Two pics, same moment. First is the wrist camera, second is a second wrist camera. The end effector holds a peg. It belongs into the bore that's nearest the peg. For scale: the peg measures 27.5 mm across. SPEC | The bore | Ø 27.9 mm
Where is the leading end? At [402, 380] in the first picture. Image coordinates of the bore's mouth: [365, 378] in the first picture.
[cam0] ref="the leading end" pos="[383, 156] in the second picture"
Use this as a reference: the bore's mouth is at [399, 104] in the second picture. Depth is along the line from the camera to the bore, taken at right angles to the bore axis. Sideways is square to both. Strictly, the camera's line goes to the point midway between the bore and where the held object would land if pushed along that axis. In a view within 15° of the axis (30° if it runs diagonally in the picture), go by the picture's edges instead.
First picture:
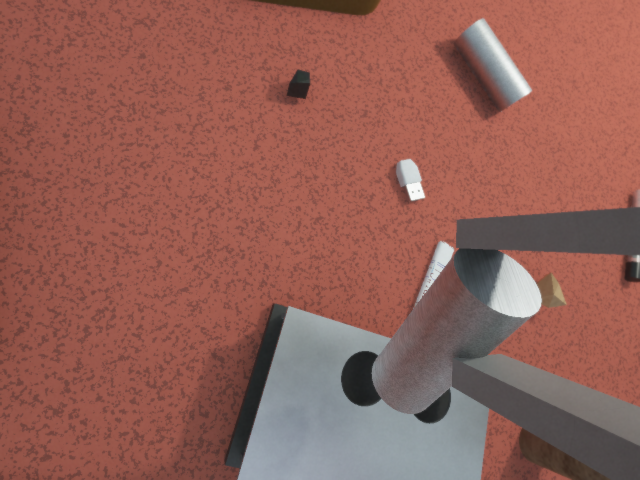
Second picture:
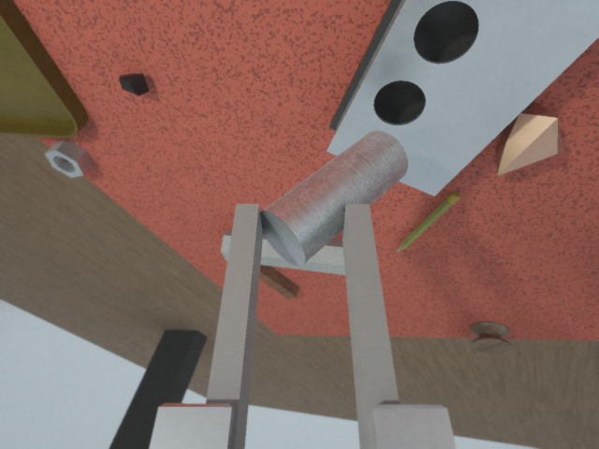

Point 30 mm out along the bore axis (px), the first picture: [394, 387]
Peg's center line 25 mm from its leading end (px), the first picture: [429, 351]
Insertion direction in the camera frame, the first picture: [-0.32, 0.21, 0.92]
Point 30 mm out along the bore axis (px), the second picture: [396, 137]
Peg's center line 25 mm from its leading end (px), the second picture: [351, 182]
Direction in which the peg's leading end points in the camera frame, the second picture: [0.70, -0.56, 0.44]
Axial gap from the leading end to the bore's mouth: 42.5 mm
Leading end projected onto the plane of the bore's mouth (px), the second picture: [389, 107]
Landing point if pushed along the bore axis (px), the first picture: [360, 369]

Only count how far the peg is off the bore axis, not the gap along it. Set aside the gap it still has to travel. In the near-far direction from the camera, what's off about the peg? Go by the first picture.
It's too near the camera.

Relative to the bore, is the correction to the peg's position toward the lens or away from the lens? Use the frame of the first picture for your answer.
Away from the lens

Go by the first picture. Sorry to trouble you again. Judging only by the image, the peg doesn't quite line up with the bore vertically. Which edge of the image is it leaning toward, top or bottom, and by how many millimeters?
Top, 3.6 mm

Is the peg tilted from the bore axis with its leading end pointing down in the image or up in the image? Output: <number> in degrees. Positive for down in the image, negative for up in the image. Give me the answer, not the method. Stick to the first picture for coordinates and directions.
30

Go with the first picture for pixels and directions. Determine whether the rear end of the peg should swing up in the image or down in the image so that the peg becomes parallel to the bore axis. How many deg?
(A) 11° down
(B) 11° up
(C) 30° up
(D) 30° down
D
